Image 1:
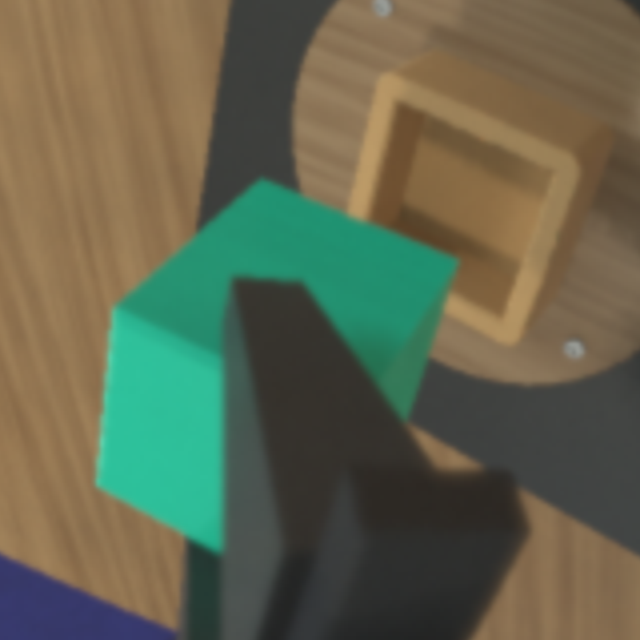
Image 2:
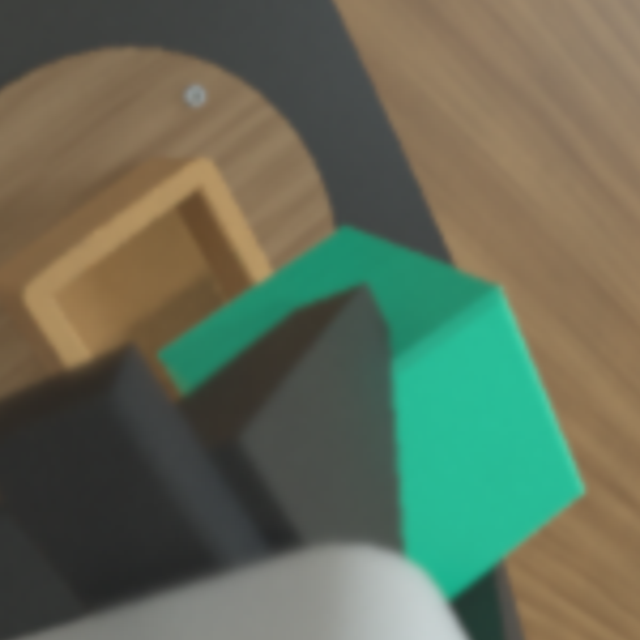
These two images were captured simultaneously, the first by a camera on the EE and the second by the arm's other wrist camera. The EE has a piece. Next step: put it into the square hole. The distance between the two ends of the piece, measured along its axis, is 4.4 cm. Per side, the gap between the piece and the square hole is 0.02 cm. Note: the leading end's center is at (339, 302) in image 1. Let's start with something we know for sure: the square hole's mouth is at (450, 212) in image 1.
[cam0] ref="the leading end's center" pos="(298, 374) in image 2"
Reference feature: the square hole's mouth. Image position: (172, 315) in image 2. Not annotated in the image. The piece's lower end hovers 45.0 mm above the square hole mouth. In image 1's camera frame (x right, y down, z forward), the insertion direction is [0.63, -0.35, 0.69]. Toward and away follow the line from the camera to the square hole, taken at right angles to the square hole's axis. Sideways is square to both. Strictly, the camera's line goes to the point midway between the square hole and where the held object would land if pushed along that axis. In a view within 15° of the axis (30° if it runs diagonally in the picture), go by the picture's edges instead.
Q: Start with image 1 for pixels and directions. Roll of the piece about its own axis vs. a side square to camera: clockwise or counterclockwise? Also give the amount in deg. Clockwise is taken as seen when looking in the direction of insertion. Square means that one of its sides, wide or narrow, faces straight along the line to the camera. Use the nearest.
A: 20° counterclockwise
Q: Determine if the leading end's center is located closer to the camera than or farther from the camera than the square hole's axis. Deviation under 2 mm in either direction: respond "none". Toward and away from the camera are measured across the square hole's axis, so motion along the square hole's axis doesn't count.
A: Closer
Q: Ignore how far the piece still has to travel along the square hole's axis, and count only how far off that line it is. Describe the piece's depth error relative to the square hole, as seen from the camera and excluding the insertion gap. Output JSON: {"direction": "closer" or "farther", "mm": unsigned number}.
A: {"direction": "closer", "mm": 3}
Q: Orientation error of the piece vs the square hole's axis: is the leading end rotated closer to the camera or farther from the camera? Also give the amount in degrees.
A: 4° farther
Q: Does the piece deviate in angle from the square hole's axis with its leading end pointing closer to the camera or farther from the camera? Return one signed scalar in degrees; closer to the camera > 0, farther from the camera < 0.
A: -4
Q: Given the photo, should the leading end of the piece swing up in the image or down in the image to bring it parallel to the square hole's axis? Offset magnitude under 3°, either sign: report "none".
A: Down
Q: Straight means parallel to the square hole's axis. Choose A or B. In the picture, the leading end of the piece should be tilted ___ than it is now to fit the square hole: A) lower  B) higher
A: A
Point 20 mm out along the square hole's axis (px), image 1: (403, 251)
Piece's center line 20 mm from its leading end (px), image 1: (285, 367)
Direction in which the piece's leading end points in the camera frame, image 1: [0.51, -0.41, 0.76]
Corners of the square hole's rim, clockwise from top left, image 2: (53, 297), (199, 188), (280, 333), (148, 441)
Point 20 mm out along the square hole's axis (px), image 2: (222, 332)
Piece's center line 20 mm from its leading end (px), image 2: (357, 415)
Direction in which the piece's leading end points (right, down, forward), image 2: [-0.49, -0.37, 0.79]
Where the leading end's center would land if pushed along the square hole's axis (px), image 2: (173, 329)
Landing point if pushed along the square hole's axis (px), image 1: (459, 205)
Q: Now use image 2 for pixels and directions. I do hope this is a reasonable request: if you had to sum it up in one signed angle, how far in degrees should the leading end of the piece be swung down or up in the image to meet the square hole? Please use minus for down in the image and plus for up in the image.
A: -7°
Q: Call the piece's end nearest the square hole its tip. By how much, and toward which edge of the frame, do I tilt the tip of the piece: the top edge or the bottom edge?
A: 7° toward the bottom edge
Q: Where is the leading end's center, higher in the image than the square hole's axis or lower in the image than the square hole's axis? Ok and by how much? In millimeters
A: 2 mm lower
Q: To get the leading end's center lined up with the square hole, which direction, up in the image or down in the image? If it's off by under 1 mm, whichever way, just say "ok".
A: Up
